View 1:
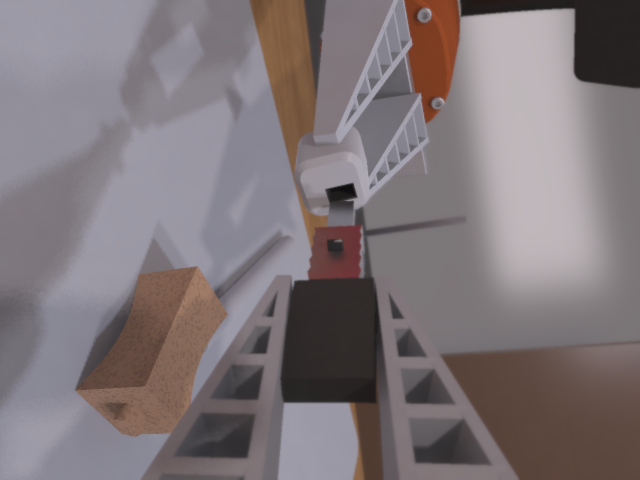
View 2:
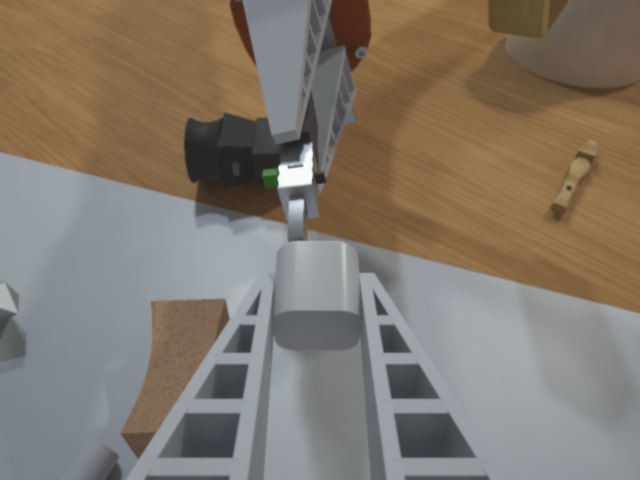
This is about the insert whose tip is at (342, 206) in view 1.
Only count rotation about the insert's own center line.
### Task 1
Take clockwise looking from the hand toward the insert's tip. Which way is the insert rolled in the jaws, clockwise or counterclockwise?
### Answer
counterclockwise

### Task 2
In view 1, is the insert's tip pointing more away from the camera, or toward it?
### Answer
away

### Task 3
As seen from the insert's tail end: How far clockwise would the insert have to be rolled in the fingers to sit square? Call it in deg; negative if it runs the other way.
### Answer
+7
